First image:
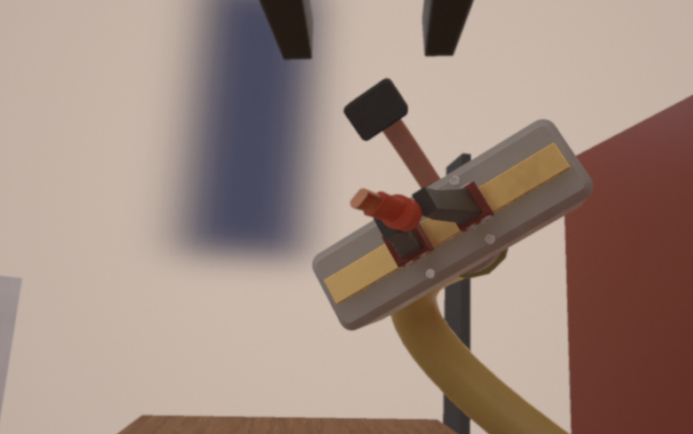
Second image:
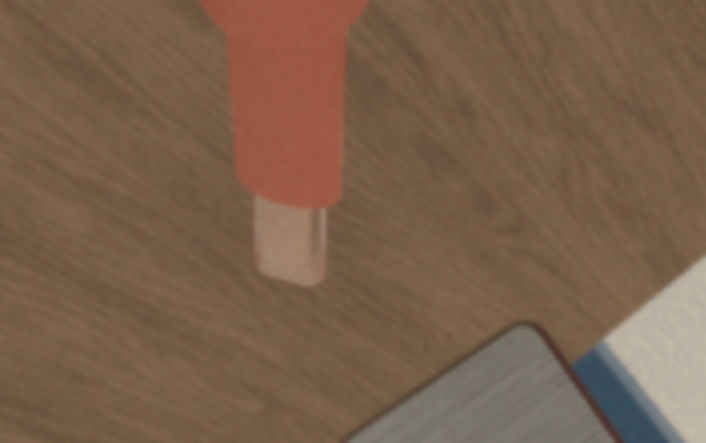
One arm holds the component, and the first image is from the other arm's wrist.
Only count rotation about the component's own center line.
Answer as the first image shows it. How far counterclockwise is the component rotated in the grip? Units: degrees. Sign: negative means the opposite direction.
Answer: +19
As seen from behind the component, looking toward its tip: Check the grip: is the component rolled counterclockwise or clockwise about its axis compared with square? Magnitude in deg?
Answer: 19° clockwise
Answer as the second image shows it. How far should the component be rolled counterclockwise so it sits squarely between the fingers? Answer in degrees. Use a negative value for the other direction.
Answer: +19
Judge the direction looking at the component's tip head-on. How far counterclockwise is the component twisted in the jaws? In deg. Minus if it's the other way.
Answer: +19
